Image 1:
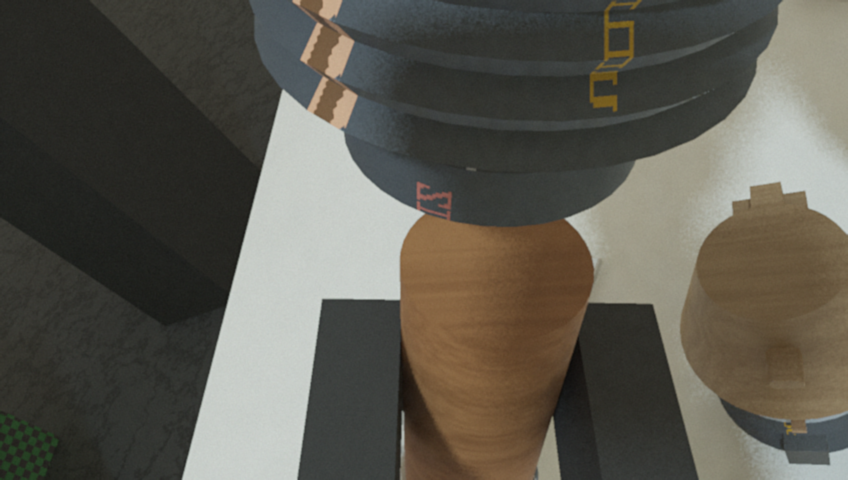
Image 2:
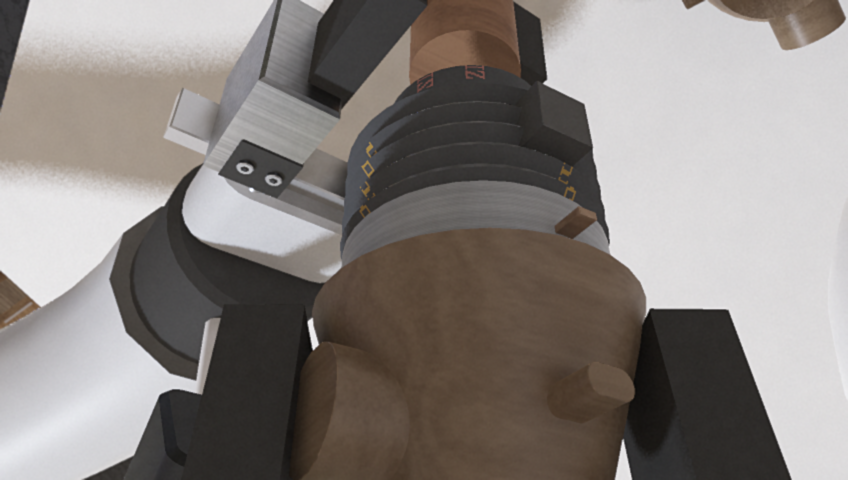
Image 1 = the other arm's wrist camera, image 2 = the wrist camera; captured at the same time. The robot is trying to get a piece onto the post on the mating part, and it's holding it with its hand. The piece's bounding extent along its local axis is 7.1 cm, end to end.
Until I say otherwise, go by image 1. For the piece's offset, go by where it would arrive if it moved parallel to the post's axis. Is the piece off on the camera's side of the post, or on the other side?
the other side

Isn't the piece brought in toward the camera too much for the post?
No

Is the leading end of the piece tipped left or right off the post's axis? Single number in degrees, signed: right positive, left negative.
0

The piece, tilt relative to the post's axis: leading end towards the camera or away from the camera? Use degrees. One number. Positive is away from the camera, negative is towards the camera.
0

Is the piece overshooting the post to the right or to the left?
left
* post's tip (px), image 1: [496, 260]
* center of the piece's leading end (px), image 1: [489, 124]
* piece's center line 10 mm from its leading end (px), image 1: [499, 36]
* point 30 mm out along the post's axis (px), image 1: [526, 36]
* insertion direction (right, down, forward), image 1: [-0.01, 0.68, 0.74]
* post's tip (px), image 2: [464, 76]
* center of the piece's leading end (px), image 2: [466, 127]
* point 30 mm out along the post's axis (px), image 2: [468, 185]
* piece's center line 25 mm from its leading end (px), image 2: [472, 232]
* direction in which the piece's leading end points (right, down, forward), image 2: [0.00, -0.81, 0.59]
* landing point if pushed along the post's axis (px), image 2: [464, 63]
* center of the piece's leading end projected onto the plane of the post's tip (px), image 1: [477, 243]

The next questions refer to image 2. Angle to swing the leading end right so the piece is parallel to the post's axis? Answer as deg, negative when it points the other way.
1
